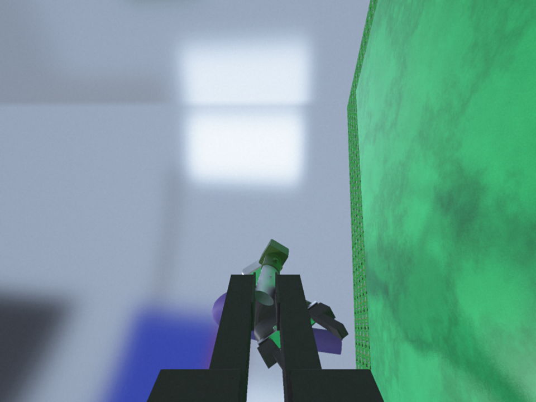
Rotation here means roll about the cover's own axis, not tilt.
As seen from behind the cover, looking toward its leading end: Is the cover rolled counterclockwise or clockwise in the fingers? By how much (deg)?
30° clockwise
